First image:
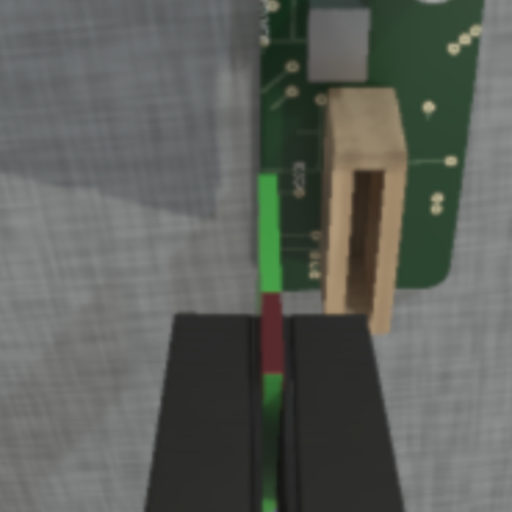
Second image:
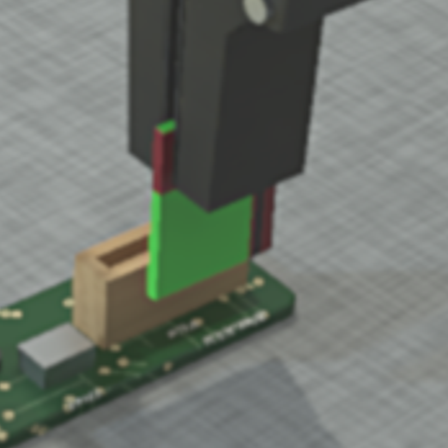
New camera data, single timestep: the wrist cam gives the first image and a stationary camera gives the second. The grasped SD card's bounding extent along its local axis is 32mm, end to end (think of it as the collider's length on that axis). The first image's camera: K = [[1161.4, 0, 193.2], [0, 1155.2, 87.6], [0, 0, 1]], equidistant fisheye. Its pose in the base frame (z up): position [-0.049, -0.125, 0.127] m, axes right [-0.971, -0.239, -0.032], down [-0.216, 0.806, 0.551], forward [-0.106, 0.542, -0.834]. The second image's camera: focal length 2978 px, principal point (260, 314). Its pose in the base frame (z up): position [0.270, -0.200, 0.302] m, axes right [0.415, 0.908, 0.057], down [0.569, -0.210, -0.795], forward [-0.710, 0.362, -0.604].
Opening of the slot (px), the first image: (363, 249)
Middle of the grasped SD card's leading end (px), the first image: (265, 249)
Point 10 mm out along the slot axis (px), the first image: (370, 304)
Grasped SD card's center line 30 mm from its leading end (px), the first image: (269, 434)
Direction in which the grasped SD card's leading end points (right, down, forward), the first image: [0.03, -0.55, 0.83]
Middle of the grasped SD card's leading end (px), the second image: (210, 272)
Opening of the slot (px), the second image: (164, 235)
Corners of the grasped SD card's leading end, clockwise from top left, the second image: (147, 294), (263, 244), (272, 250), (155, 301)
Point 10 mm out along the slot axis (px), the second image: (166, 185)
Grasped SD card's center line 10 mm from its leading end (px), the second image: (213, 221)
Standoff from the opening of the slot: 0.2 mm
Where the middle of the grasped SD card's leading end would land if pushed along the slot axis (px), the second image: (210, 273)
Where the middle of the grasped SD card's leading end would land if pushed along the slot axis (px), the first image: (265, 248)
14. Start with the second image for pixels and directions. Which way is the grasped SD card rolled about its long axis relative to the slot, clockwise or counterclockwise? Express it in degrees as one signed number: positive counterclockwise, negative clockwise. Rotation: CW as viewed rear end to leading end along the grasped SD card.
-1
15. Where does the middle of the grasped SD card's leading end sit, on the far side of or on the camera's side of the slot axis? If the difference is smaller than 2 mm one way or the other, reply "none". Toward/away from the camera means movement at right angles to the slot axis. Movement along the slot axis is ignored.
Camera's side
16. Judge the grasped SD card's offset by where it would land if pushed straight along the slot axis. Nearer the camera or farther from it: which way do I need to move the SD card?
Farther from it.
